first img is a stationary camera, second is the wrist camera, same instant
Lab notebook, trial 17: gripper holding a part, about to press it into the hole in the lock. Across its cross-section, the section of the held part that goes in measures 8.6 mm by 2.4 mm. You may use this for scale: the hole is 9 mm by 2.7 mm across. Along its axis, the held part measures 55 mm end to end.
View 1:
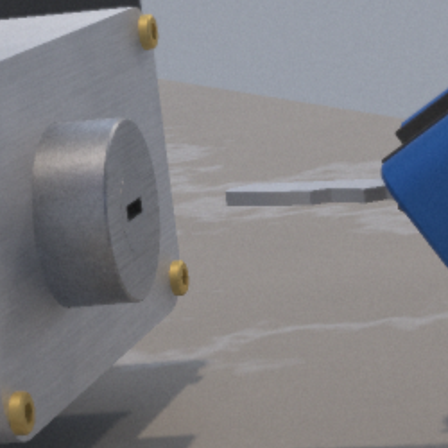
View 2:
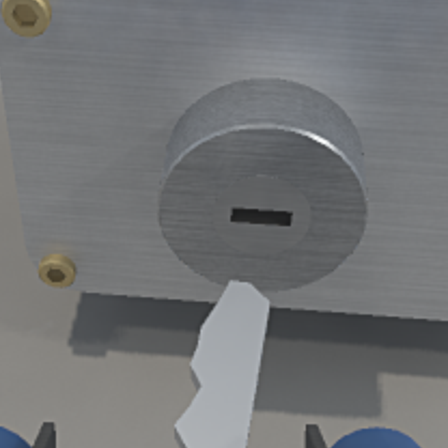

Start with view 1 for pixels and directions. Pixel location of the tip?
(228, 197)
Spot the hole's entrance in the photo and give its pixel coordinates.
(134, 209)
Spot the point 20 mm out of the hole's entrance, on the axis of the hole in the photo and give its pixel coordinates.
(249, 199)
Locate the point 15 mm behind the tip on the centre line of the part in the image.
(315, 193)
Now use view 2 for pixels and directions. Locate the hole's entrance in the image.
(261, 216)
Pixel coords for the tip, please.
(239, 288)
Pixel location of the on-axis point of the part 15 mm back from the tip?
(222, 373)
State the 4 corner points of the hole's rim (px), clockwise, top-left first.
(231, 207), (292, 211), (290, 226), (230, 221)
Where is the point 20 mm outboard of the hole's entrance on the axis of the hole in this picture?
(256, 311)
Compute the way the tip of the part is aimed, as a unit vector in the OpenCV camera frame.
[0.18, -0.72, 0.68]
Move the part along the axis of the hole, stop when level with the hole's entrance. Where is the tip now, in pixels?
(244, 209)
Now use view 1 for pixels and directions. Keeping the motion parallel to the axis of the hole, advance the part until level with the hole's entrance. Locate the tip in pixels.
(129, 205)
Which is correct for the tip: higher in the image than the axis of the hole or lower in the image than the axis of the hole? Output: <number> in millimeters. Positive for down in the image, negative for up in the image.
-0.7
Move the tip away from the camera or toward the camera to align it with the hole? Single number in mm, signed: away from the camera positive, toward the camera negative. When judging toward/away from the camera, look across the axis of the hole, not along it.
2.7
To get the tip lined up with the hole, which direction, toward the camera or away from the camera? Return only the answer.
away
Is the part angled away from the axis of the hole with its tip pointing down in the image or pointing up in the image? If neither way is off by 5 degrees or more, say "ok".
ok
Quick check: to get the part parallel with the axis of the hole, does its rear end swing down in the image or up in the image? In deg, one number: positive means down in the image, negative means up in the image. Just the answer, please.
-2
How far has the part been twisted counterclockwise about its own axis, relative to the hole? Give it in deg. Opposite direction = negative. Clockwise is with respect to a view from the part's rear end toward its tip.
1
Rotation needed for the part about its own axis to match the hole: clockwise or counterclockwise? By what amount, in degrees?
clockwise, 1 degree
